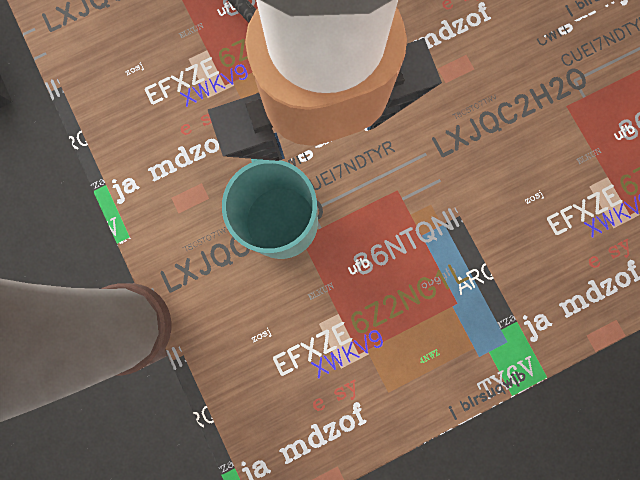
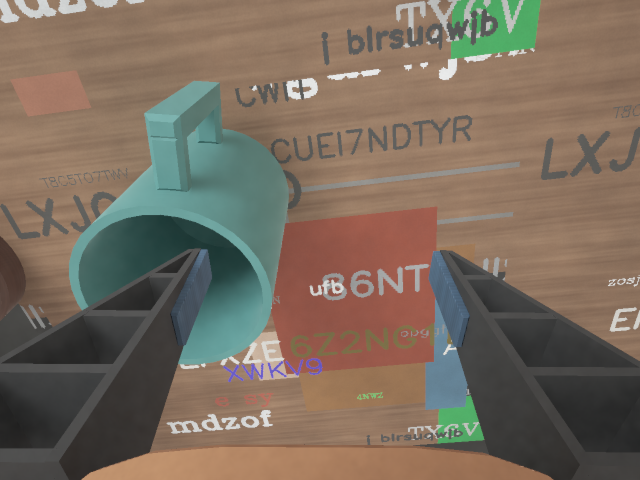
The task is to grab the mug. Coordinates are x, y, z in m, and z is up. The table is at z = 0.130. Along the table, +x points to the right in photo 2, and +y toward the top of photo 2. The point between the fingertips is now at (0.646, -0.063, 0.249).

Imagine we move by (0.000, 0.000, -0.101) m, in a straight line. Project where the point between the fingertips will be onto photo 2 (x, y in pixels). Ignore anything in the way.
(320, 154)

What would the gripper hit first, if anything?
The mug

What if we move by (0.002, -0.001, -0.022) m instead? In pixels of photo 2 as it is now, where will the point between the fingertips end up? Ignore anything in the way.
(325, 232)

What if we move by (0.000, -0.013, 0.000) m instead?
(320, 297)

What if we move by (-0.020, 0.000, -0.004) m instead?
(255, 256)

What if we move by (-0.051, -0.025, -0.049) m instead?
(205, 248)

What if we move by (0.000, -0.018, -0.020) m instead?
(320, 273)

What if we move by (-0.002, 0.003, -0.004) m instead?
(315, 249)

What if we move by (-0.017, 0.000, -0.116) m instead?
(289, 145)

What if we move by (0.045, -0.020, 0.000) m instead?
(455, 315)
